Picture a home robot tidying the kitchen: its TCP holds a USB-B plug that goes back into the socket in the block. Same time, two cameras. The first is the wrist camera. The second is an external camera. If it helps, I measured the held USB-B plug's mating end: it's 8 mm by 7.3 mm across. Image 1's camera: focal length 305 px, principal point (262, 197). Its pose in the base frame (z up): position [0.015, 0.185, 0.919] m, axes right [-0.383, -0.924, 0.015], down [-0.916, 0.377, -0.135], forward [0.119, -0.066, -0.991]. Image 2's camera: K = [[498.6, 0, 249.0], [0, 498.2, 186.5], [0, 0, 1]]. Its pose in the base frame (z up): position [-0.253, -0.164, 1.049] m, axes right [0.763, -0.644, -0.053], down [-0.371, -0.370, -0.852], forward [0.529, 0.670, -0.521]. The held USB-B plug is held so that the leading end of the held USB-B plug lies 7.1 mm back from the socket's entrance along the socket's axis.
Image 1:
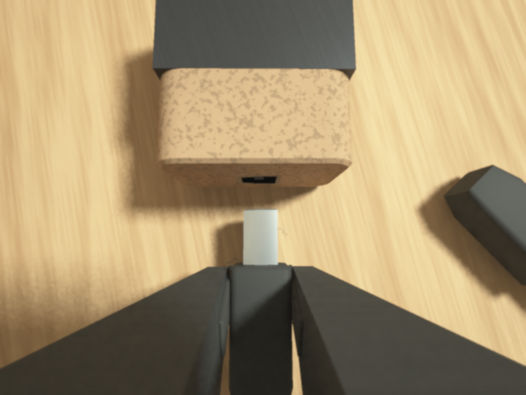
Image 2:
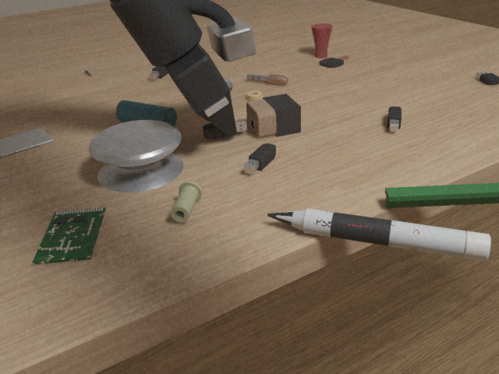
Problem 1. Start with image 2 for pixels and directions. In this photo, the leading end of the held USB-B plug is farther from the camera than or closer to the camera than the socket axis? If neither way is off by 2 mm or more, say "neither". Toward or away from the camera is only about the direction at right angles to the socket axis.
neither

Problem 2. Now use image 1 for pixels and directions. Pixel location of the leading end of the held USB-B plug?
(260, 210)

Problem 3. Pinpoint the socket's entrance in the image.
(258, 180)

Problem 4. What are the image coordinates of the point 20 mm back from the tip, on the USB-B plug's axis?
(260, 301)

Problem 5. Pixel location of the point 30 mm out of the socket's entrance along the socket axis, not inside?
(259, 315)

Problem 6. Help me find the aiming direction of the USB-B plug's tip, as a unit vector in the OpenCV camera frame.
[0.00, -0.99, 0.13]

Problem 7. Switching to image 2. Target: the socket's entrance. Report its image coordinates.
(252, 123)

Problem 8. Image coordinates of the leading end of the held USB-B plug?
(245, 124)

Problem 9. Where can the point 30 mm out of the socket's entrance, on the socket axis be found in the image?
(222, 128)

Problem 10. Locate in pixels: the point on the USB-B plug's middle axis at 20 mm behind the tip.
(225, 128)

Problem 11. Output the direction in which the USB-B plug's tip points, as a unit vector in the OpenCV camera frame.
[0.95, -0.20, 0.24]

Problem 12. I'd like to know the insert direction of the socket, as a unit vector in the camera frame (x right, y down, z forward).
[0.95, -0.20, 0.24]

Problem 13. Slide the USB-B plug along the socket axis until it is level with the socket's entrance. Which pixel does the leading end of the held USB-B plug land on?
(252, 123)

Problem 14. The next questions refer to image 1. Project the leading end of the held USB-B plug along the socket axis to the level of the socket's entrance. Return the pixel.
(260, 180)

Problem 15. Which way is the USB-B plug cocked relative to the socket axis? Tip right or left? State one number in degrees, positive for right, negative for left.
0
